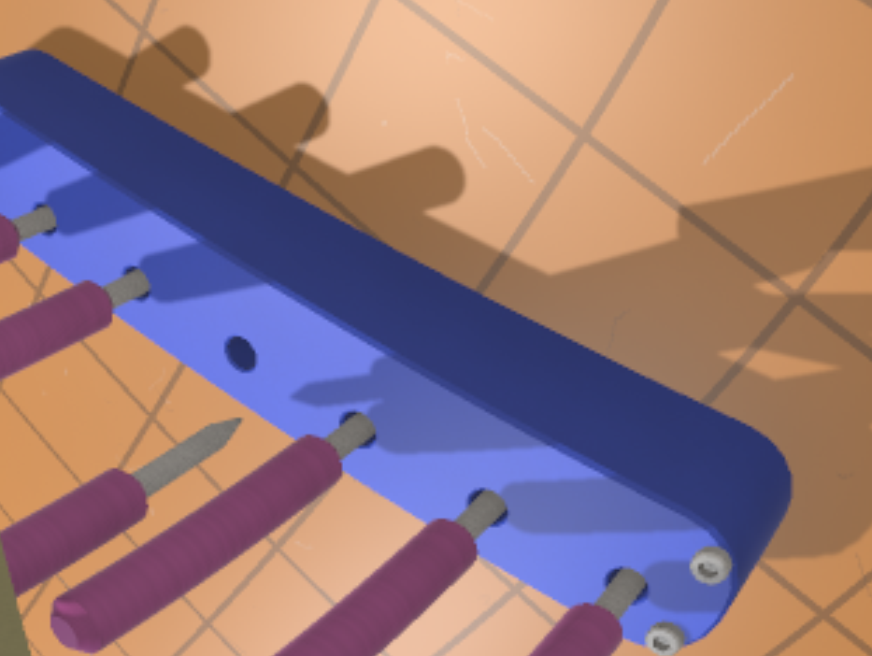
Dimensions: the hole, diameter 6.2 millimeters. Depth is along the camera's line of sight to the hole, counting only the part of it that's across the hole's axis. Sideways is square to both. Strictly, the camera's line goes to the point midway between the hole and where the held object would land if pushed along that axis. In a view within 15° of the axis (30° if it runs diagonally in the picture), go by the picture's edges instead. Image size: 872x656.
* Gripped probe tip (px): (241, 418)
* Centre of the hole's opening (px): (240, 354)
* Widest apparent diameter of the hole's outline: 37 px
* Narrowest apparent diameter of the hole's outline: 25 px
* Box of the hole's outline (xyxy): [226, 337, 255, 371]
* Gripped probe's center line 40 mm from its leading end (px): (60, 534)
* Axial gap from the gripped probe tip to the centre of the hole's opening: 7.1 mm
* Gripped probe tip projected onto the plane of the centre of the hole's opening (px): (271, 398)

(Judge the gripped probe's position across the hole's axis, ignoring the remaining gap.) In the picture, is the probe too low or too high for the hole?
It's too low in the picture.

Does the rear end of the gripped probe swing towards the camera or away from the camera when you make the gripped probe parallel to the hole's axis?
Away
